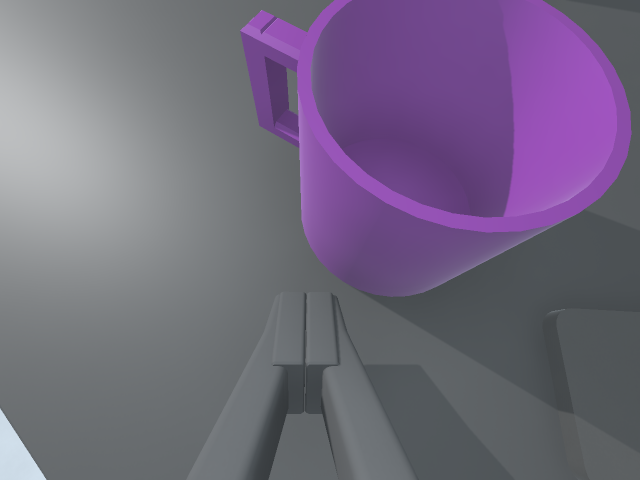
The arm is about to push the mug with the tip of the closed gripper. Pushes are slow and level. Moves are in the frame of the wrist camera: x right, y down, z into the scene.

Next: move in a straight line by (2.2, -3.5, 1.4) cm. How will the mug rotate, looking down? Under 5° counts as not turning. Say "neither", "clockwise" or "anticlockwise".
neither

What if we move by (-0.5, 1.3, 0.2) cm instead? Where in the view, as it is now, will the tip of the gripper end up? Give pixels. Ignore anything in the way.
(292, 348)

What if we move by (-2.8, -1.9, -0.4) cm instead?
(228, 266)

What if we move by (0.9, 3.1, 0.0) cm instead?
(331, 398)
